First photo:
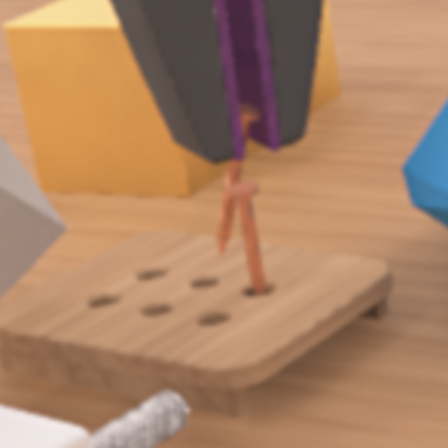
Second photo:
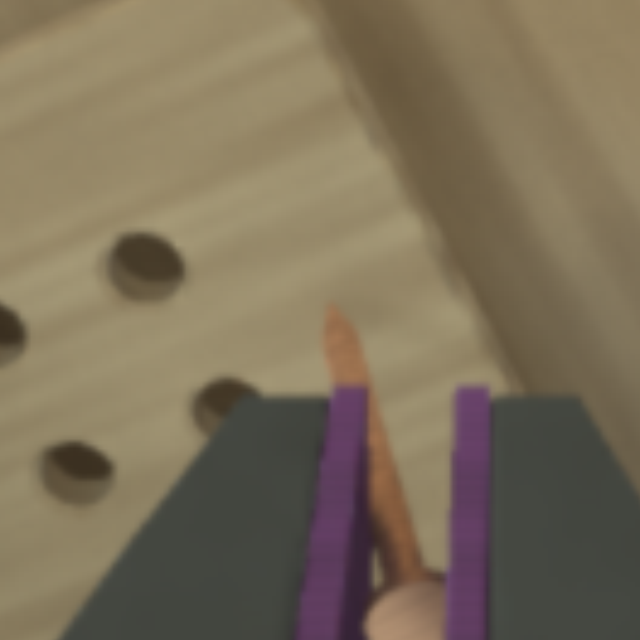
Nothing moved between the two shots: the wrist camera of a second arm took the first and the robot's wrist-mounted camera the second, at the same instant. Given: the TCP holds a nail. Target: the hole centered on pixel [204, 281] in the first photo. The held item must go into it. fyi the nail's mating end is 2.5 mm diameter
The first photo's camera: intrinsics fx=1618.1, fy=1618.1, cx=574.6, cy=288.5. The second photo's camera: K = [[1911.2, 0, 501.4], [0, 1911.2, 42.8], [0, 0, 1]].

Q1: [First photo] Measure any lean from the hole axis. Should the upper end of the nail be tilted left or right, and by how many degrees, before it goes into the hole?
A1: Left, 18 degrees

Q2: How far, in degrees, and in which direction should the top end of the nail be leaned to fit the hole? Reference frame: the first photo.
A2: 18° to the left

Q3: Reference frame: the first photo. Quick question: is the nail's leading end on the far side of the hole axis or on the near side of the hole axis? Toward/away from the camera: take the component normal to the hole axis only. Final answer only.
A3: Far side

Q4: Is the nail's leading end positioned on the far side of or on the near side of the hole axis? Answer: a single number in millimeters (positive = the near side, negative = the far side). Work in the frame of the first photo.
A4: -10.7
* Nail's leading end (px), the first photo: [220, 255]
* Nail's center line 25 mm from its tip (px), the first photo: [242, 122]
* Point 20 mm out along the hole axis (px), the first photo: [183, 170]
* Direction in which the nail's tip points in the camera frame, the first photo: [-0.23, 0.90, 0.36]
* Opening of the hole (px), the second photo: [228, 416]
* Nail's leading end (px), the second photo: [330, 304]
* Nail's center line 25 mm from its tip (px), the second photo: [407, 586]
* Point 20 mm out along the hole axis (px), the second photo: [175, 604]
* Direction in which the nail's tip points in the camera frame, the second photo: [-0.24, -0.50, 0.83]
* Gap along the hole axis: 0.2 mm
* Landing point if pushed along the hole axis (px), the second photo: [330, 303]
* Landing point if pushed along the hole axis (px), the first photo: [220, 256]

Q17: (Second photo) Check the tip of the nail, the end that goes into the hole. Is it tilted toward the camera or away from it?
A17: Toward the camera

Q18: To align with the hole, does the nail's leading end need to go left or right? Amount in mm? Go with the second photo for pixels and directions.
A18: Left, 4.7 mm

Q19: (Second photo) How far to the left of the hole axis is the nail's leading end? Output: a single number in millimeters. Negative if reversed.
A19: -4.7
